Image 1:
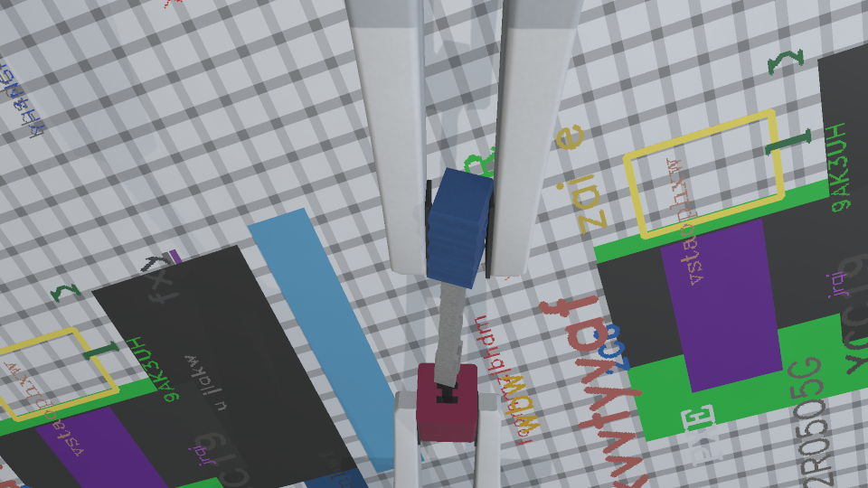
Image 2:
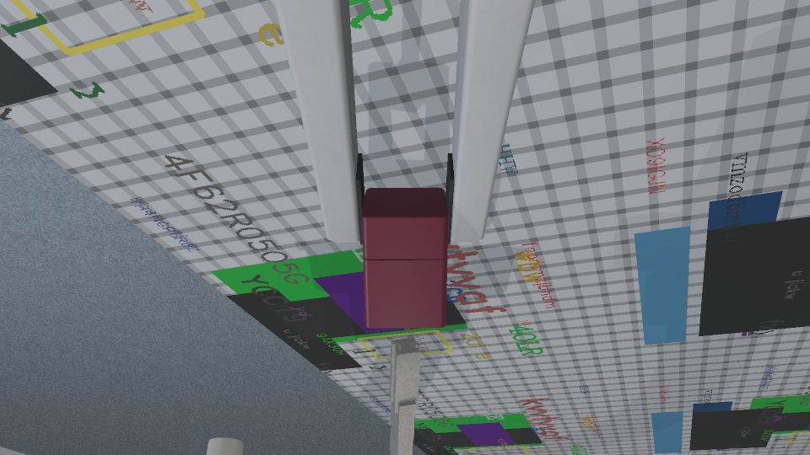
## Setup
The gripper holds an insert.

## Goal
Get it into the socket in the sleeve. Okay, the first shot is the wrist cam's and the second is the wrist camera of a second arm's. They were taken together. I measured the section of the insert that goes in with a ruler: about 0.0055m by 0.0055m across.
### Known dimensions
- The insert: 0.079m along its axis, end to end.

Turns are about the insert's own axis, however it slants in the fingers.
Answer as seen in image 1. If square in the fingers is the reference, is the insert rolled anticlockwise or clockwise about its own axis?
clockwise
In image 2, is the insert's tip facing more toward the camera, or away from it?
toward
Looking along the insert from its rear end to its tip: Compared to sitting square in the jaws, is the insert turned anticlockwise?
no
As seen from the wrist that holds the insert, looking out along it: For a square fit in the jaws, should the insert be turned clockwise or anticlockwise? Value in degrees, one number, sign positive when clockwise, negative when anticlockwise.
-15
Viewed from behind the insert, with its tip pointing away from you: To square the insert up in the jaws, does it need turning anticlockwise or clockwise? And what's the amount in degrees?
anticlockwise, 15°
